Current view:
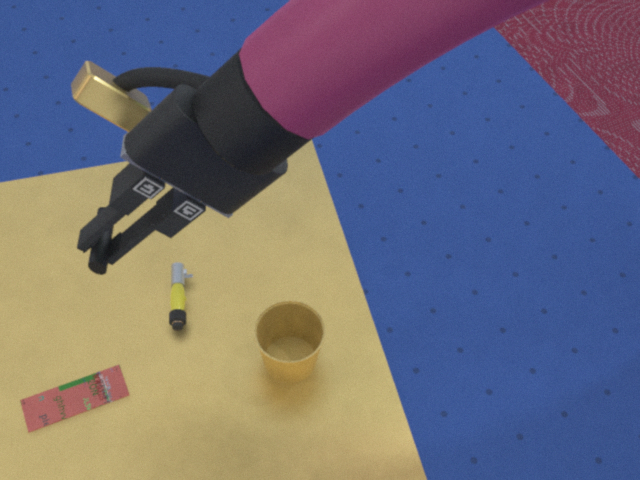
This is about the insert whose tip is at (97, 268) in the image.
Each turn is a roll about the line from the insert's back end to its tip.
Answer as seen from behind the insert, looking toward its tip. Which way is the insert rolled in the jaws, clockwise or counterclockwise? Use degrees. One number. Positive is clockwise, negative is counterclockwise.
-24
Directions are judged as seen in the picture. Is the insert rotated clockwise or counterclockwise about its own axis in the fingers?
clockwise
